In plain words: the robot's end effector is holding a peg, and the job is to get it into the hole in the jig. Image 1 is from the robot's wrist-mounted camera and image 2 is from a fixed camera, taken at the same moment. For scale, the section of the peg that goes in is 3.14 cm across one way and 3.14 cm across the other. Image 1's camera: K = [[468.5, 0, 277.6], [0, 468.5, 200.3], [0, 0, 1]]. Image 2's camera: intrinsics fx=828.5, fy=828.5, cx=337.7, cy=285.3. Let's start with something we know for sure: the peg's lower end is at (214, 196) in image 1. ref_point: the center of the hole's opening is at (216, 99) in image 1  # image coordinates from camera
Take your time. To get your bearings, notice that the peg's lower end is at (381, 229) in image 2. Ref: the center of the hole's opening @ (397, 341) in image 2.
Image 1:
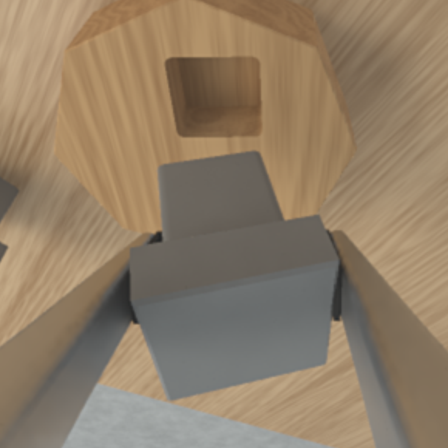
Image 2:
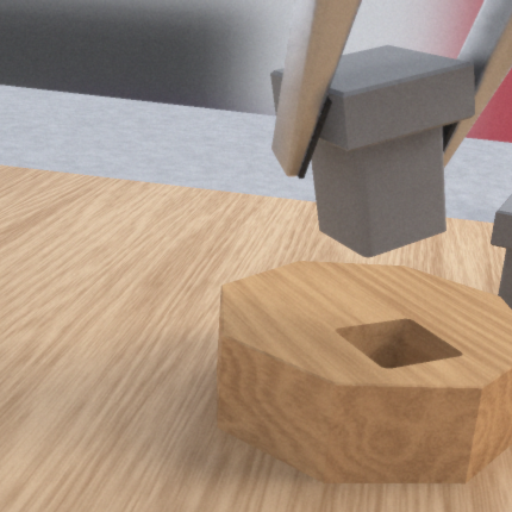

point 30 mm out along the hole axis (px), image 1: (207, 150)
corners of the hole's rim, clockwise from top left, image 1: (163, 57), (259, 56), (262, 136), (177, 137)
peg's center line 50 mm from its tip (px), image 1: (243, 330)
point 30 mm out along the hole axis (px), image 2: (409, 254)
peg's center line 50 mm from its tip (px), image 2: (369, 75)
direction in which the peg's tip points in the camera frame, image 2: [0.10, 0.89, 0.45]
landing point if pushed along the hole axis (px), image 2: (370, 324)
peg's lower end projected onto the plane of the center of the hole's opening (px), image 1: (222, 136)
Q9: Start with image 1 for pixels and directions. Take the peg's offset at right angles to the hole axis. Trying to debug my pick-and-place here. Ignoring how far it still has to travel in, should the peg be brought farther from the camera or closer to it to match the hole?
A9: Closer
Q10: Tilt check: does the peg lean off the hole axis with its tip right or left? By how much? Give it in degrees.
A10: left, 13 degrees
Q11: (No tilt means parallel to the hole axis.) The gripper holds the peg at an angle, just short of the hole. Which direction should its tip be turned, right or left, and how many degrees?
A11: Right, 13 degrees
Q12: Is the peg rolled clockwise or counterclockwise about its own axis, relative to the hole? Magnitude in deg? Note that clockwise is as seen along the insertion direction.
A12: 0 degrees
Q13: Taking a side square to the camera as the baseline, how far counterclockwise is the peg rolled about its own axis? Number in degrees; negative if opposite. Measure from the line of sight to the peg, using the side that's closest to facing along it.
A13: -3
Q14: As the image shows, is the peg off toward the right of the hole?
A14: Yes
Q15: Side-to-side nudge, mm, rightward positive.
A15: -4.2 mm
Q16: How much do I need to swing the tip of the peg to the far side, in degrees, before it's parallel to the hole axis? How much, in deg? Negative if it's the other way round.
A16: -3
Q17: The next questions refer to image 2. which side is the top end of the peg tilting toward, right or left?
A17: left
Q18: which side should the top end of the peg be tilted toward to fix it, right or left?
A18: right
